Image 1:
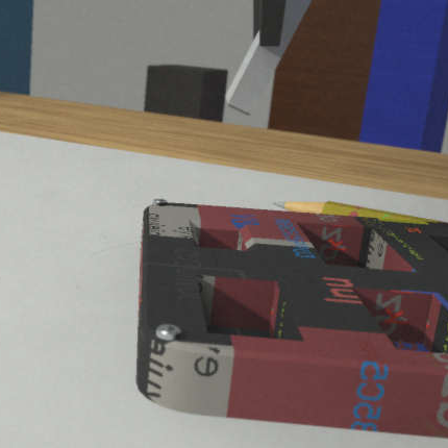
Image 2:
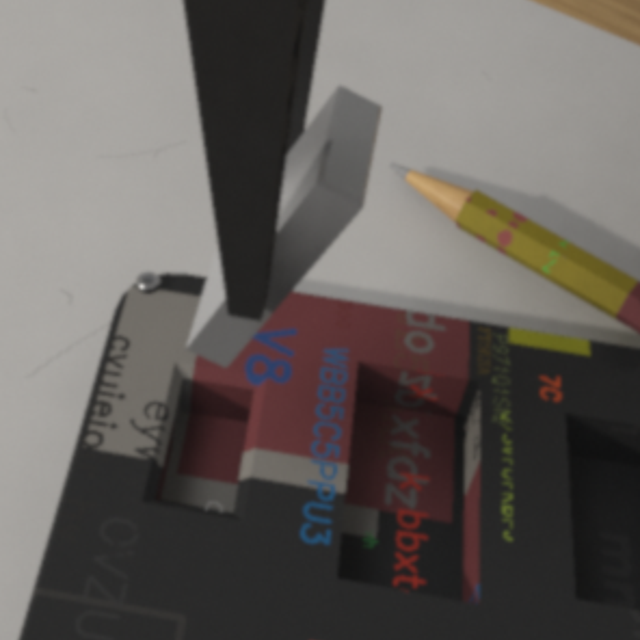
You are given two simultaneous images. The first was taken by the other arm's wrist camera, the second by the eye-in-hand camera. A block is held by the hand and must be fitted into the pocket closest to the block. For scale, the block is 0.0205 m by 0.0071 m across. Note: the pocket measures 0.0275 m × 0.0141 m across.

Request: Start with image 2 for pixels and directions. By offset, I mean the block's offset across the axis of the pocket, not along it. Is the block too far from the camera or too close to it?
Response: Too close to the camera, by 1.6 mm.

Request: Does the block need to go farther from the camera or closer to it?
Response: Farther from the camera, by 1.6 mm.

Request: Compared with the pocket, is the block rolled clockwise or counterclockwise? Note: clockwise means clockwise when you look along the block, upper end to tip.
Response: clockwise

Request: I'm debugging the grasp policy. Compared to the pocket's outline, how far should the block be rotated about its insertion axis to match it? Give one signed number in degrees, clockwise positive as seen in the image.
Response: -3°

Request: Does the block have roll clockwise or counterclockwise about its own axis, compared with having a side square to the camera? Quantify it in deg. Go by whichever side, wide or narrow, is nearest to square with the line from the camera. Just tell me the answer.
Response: 17° counterclockwise

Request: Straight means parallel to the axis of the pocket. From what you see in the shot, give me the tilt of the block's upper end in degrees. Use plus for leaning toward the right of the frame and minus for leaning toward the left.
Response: 21°

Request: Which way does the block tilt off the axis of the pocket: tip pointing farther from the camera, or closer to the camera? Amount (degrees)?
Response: 3° farther

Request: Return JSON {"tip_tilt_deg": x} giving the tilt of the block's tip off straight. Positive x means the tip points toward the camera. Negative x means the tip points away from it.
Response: {"tip_tilt_deg": -3}
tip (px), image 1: (236, 107)
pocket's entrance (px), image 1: (221, 234)
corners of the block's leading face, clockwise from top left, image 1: (226, 99), (243, 107), (247, 115), (229, 106)
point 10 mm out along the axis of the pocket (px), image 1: (225, 202)
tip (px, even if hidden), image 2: (218, 311)
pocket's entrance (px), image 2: (207, 436)
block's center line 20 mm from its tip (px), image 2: (273, 241)
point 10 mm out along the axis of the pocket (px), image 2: (210, 405)
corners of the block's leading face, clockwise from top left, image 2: (215, 260), (245, 275), (221, 365), (188, 349)
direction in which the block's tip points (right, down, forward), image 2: [-0.40, 0.58, 0.71]
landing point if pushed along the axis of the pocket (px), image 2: (205, 444)
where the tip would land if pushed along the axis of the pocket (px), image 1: (221, 236)

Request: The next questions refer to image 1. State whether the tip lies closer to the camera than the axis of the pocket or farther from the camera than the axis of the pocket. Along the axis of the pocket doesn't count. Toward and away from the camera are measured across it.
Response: closer

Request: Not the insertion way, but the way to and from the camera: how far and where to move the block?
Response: 1.6 mm farther from the camera
